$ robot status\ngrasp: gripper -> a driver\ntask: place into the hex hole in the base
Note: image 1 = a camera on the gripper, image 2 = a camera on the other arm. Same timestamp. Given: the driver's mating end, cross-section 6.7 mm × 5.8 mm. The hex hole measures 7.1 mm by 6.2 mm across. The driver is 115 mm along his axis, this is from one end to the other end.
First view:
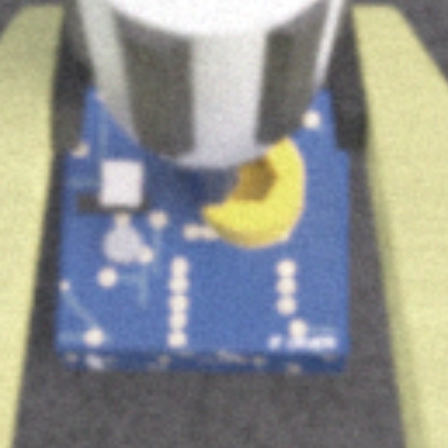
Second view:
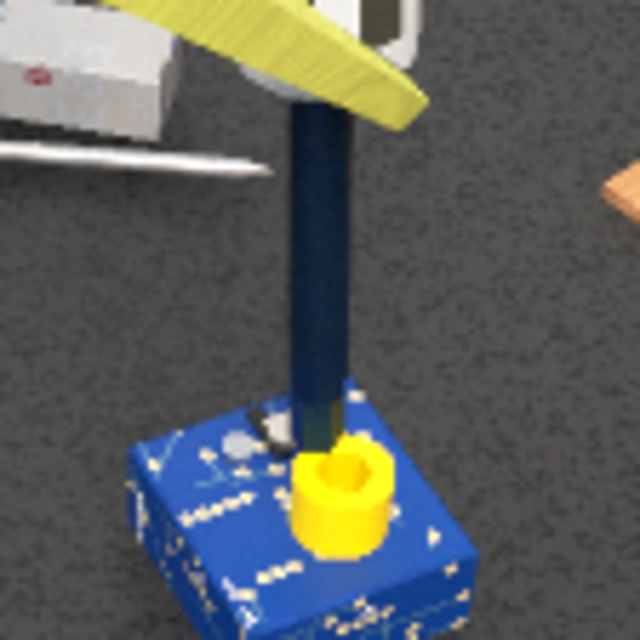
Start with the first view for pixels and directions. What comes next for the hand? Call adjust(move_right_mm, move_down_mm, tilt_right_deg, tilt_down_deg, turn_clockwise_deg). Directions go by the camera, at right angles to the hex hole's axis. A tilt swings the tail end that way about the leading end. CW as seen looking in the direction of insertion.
adjust(4.5, -1.4, -2, -5, 1)
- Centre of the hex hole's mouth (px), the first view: (249, 176)
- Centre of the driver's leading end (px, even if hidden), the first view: (208, 183)
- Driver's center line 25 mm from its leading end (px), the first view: (208, 142)
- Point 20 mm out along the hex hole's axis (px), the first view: (245, 128)
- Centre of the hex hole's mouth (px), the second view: (344, 471)
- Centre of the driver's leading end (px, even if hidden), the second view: (316, 436)
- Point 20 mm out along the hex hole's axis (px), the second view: (357, 356)
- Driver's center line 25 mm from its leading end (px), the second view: (319, 299)
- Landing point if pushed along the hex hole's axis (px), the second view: (315, 450)
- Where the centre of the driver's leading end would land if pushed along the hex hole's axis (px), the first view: (209, 189)
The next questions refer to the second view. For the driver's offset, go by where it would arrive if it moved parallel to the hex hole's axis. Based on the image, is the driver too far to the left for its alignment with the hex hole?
Yes
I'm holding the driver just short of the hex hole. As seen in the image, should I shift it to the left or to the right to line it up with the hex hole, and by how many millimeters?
To the right, 3.7 mm
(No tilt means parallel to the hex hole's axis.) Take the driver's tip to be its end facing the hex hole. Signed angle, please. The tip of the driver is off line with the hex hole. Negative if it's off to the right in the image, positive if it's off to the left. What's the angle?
-3°
